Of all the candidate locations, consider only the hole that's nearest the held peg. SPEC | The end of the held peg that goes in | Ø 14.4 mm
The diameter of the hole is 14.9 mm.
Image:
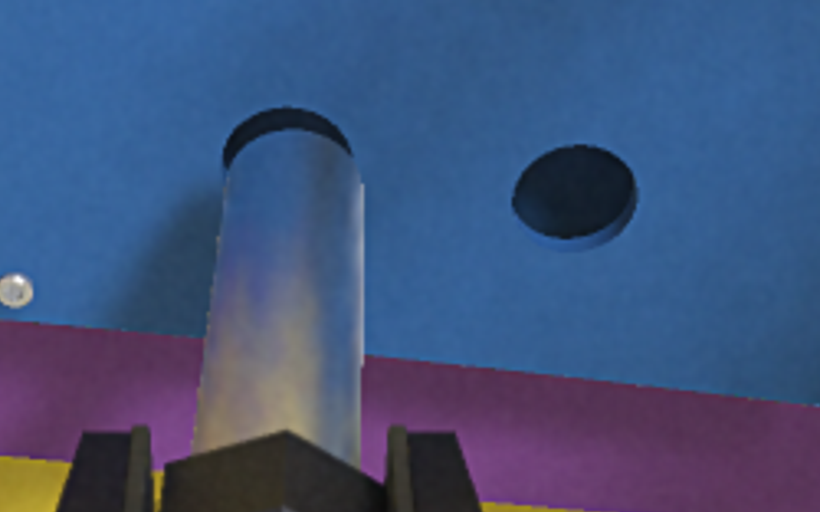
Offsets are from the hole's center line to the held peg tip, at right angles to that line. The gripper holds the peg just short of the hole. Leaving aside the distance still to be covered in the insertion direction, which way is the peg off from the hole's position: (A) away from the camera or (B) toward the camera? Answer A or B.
B

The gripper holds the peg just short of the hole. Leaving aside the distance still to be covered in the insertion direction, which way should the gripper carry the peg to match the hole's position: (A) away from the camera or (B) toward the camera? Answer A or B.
A

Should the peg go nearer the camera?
No

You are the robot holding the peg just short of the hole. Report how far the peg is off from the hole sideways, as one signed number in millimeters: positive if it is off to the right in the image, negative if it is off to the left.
+1 mm

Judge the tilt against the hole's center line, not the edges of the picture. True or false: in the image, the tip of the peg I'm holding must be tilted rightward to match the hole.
False

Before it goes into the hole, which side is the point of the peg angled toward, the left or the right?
It's angled toward the right.

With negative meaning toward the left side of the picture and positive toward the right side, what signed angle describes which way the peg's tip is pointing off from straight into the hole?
+2°

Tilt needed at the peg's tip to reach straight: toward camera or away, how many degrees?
Away, 2°

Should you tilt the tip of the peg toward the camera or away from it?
away

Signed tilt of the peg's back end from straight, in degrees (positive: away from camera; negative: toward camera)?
+2°
